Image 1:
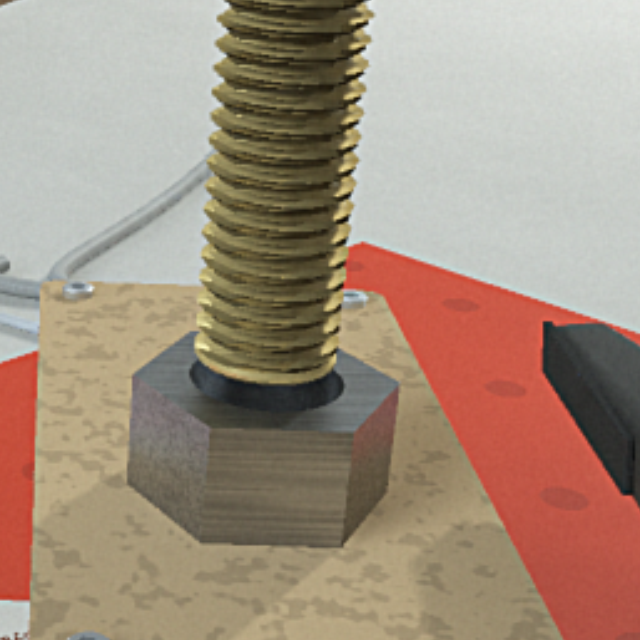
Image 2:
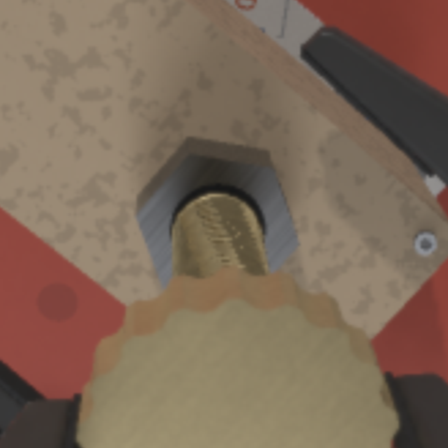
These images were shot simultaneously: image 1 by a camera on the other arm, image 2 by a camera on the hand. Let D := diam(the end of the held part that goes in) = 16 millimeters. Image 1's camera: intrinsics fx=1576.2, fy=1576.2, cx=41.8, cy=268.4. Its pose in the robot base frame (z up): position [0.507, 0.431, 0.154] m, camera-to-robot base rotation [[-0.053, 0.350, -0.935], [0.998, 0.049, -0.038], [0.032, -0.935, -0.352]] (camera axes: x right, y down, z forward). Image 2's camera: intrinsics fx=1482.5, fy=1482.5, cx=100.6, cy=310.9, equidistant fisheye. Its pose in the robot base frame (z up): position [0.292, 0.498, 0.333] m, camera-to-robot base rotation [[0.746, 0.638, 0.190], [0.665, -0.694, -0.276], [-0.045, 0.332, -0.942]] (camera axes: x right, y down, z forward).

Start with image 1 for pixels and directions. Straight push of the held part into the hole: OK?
Yes. It's lined up and straight, so guide it straight in.
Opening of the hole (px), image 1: [266, 378]
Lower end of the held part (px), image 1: [265, 357]
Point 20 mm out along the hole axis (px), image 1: [282, 206]
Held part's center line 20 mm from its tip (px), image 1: [280, 183]
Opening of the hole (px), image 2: [217, 230]
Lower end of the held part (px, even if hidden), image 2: [217, 236]
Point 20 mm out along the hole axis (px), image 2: [221, 264]
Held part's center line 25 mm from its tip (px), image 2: [221, 281]
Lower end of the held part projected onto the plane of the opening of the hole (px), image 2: [216, 232]
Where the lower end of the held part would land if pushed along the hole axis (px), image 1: [263, 378]

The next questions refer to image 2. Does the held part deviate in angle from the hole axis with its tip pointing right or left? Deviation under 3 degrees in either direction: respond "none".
none
